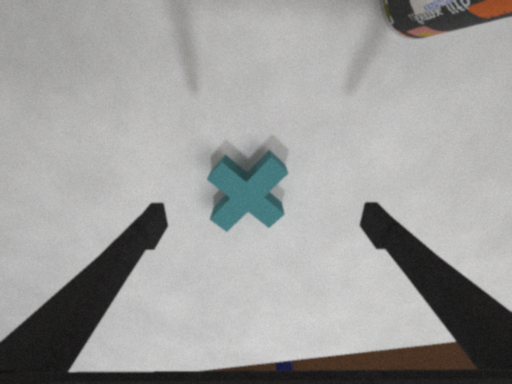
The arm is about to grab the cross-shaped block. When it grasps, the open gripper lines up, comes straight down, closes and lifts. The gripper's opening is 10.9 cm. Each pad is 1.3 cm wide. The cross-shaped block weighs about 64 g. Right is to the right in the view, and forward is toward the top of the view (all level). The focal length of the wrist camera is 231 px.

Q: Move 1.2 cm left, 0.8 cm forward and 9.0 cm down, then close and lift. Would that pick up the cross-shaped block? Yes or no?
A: No

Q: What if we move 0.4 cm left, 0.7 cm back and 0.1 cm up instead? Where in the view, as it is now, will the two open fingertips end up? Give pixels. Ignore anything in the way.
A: (159, 226) and (352, 226)

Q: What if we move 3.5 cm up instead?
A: (138, 257) and (395, 257)
